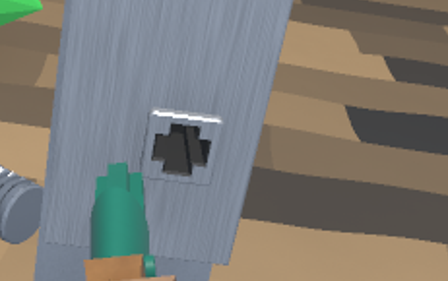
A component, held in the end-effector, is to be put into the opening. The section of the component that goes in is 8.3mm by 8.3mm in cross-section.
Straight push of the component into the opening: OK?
No. Roll the component 15° clockwise, as seen from its rear end. Move the component 11.4 mm right and 2.5 mm closer to the camera. Then guide it straight in.
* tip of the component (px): [120, 182]
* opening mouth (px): [181, 150]
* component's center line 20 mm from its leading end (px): [119, 239]
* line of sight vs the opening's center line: 26°
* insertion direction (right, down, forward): [0.04, -0.48, 0.88]
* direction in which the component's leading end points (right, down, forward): [0.04, -0.47, 0.88]
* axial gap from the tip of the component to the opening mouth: 6.6 mm
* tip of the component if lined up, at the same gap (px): [183, 166]
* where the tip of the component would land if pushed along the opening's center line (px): [120, 166]
